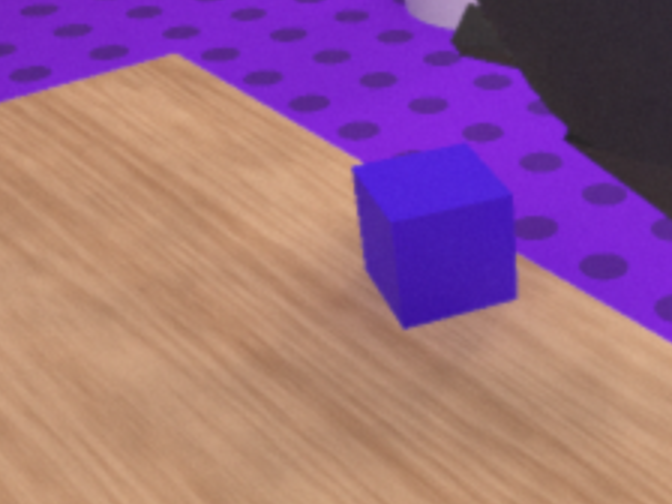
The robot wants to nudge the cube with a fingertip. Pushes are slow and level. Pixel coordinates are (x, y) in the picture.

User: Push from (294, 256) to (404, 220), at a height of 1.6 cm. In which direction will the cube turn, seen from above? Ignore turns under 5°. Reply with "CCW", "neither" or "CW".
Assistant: CW
